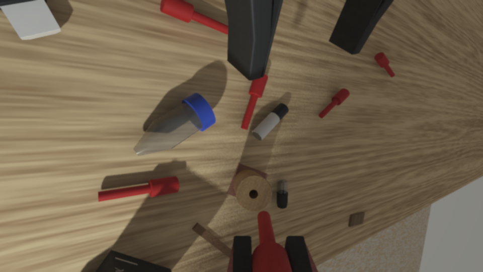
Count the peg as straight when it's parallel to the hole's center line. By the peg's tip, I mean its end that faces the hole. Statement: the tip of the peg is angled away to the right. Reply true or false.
true
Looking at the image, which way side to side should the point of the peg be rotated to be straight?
Left
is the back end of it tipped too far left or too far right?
left
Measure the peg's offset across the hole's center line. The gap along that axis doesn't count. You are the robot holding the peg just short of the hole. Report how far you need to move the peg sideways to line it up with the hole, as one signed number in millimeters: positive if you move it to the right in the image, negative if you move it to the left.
+2.9 mm
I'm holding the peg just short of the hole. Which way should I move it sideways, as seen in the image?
Right.
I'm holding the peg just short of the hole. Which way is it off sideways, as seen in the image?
Left.
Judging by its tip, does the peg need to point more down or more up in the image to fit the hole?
down
